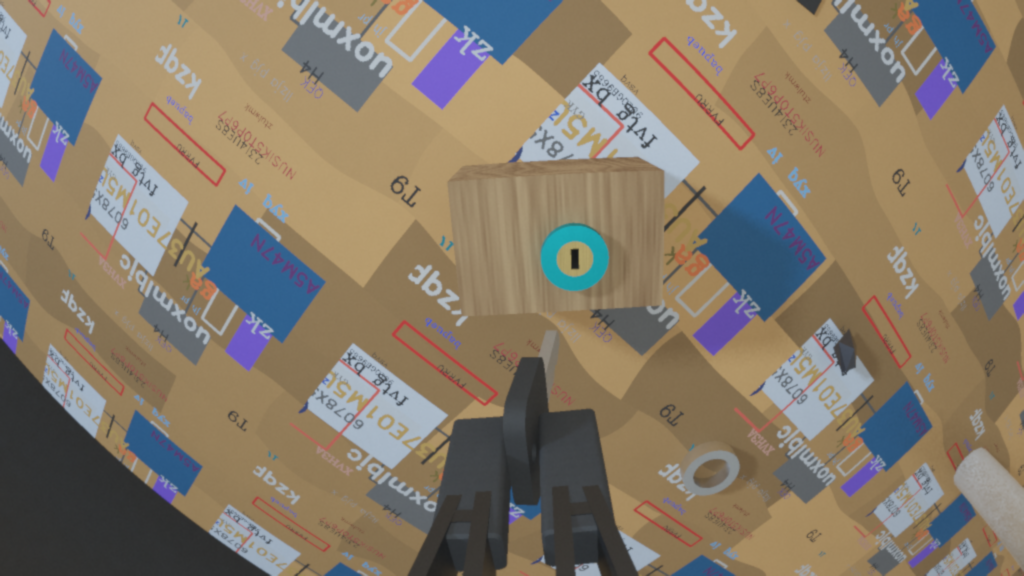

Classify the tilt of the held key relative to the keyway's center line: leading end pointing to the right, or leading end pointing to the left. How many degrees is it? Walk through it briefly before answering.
Leading end at (554, 339)
50 mm back along its center line: (520, 464)
If it were straight, that would be at (566, 465)
The difference has a component of 45.0 px to the left
At about 5.69 px/mm, that's 45.0 / 5.69 = 7.9 mm
Its rear end leans asin(7.9 / 50) = 9° that way, so its leading end points to the right
So: right, 9°
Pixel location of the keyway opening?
(574, 259)
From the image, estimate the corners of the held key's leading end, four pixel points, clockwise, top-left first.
(548, 335), (559, 335), (559, 343), (549, 343)
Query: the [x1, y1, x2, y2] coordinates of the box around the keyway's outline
[570, 248, 579, 269]
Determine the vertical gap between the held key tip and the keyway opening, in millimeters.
66.8 mm
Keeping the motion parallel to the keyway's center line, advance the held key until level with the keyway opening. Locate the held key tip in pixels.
(545, 261)
